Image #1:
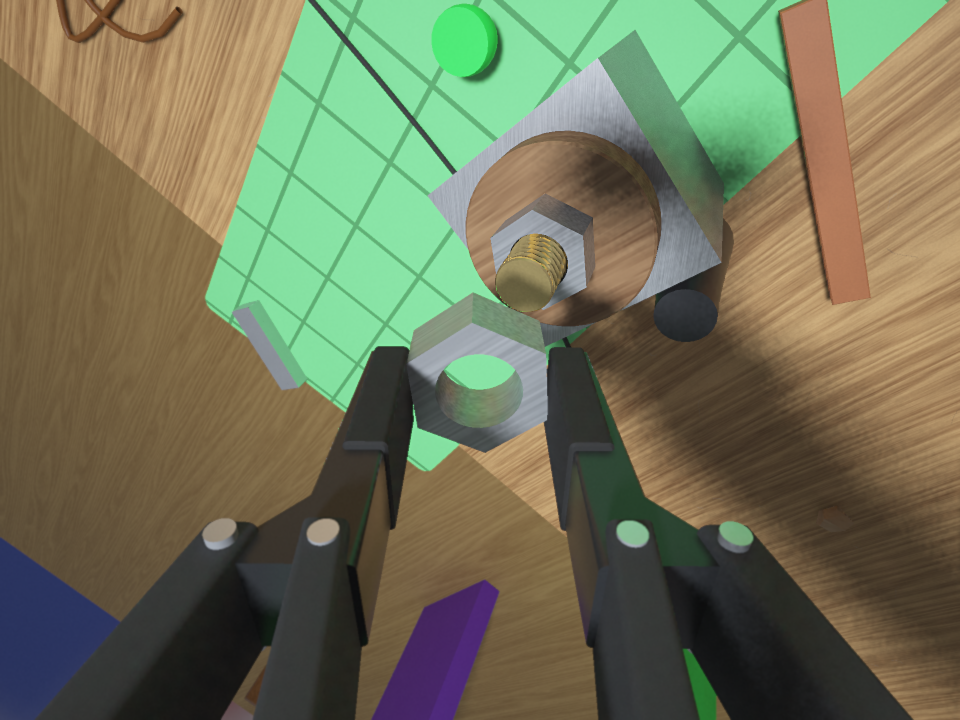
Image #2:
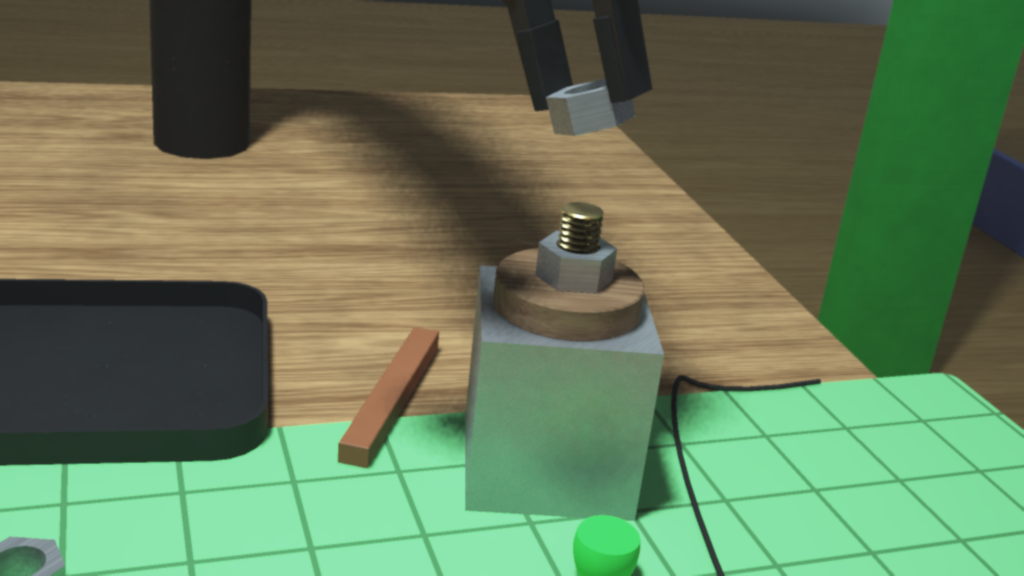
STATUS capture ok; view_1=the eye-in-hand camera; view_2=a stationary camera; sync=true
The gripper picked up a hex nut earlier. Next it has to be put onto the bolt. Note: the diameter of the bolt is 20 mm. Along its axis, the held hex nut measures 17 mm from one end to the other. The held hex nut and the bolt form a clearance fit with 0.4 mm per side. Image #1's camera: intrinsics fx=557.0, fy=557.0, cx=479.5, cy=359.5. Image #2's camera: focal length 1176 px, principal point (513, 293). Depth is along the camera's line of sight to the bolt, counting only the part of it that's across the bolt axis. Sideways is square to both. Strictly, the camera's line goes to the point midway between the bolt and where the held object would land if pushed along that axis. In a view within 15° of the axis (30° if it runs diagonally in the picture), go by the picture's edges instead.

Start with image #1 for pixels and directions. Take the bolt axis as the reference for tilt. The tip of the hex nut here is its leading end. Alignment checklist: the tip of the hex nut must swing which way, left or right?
right
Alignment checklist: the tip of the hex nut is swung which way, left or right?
left
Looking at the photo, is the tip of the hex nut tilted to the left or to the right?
To the left.
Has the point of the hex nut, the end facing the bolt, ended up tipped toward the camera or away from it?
Away from it
